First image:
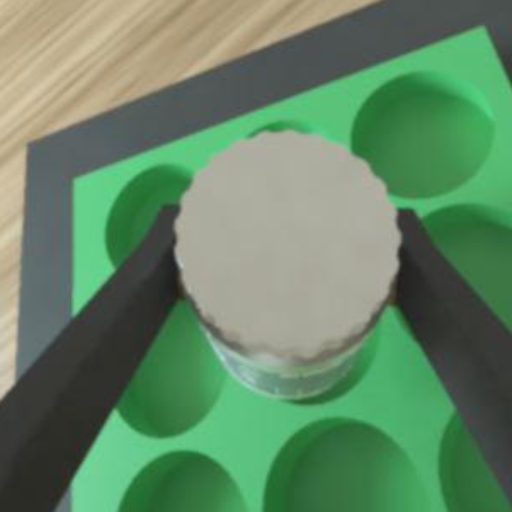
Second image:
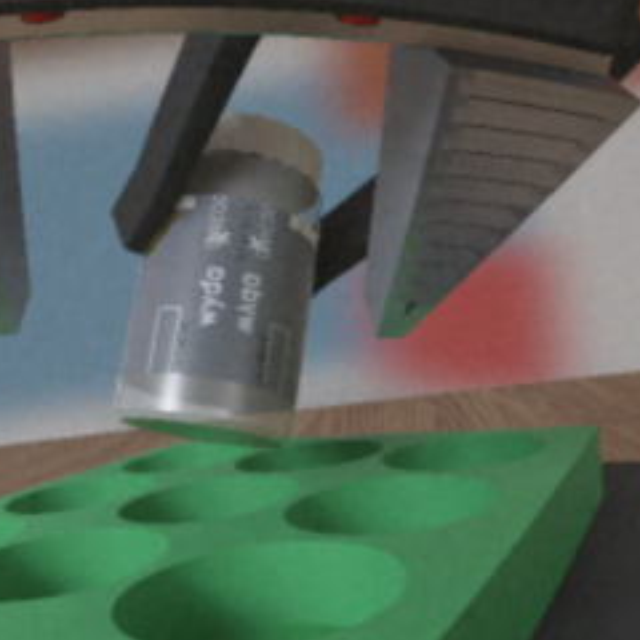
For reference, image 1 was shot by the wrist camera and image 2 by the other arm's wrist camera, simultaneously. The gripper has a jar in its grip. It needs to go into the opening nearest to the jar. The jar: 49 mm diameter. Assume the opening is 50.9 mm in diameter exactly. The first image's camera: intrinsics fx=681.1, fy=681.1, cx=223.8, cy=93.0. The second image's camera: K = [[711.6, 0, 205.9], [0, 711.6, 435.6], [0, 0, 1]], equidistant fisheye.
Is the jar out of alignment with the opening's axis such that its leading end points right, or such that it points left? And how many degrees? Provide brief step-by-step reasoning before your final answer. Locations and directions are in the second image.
Leading end at (201, 433)
50 mm back along its center line: (228, 260)
If it were straight, that would be at (173, 251)
The difference has a component of 54.8 px right
At about 3.62 px/mm, that's 54.8 / 3.62 = 15.1 mm
Its rear end leans asin(15.1 / 50) = 18° that way, so its leading end points left
=> left, 18 deg
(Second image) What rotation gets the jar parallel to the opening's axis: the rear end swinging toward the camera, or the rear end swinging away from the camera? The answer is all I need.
toward
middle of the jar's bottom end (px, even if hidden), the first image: (286, 315)
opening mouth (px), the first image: (306, 323)
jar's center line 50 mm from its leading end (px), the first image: (286, 275)
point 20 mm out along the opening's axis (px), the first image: (284, 310)
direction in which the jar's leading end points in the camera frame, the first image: [0.08, 0.49, 0.87]
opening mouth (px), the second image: (208, 497)
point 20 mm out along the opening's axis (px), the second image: (197, 426)
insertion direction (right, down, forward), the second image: [0.15, 0.98, 0.13]
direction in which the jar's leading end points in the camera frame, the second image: [-0.15, 0.98, -0.10]
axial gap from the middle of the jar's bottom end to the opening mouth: 18.1 mm
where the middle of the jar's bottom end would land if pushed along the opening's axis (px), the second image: (210, 498)
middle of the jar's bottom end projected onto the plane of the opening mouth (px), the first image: (306, 327)
